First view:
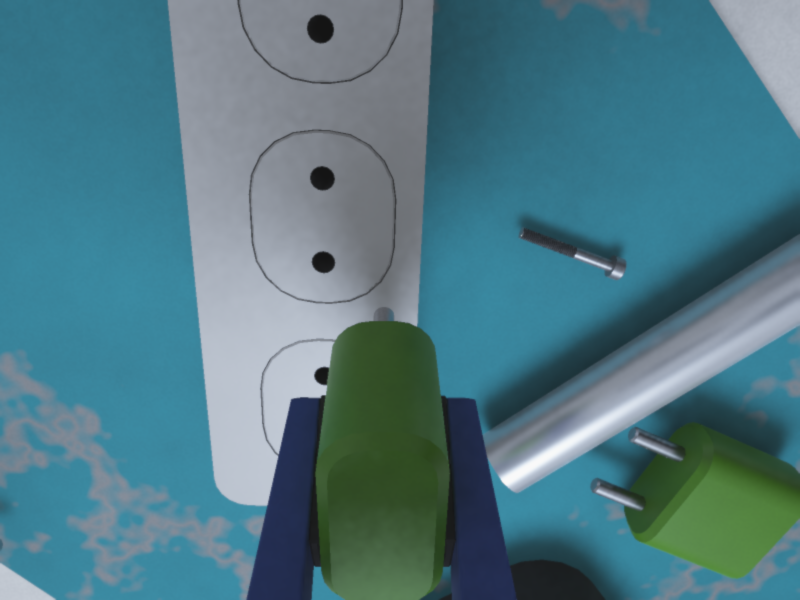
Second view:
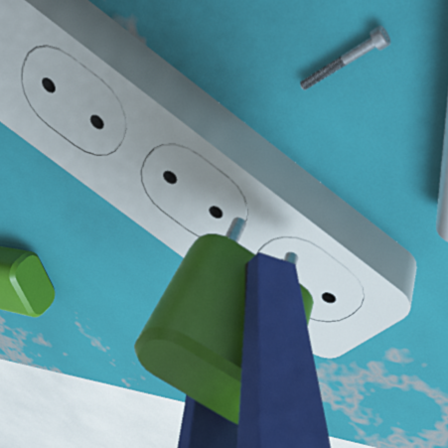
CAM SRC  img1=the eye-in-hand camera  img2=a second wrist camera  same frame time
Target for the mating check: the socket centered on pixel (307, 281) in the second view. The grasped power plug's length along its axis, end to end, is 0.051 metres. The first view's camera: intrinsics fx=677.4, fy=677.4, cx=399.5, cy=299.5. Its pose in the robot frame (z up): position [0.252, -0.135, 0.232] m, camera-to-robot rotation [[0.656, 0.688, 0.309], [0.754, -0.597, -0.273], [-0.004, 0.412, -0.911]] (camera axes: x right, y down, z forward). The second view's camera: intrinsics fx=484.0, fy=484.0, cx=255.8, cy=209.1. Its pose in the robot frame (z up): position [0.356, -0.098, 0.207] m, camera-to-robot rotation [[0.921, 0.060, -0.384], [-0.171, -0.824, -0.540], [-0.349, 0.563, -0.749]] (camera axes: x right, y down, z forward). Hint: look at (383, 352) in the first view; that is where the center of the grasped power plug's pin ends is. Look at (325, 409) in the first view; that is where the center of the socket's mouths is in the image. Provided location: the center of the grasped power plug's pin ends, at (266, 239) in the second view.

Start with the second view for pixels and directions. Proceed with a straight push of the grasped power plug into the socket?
No. Swing the grasped power plug's tail end 5° left, pivoting on its leading end. Move the grasped power plug 17 mm right and 20 mm away from the camera. Then slide it straight in.
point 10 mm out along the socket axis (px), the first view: (320, 433)
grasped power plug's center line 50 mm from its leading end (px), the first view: (382, 530)
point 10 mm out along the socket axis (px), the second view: (298, 302)
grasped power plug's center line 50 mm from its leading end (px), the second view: (208, 383)
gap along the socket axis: 11 mm
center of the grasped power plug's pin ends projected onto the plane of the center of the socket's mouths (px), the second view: (277, 218)
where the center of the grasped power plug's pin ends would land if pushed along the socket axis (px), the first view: (384, 330)

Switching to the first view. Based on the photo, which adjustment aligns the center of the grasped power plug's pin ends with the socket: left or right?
left

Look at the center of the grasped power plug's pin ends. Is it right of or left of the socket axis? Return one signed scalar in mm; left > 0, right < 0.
-12

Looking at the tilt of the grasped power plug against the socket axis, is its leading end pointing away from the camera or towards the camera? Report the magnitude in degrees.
towards, 4°

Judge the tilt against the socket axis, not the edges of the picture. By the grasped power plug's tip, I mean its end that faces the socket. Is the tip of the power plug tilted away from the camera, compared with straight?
No
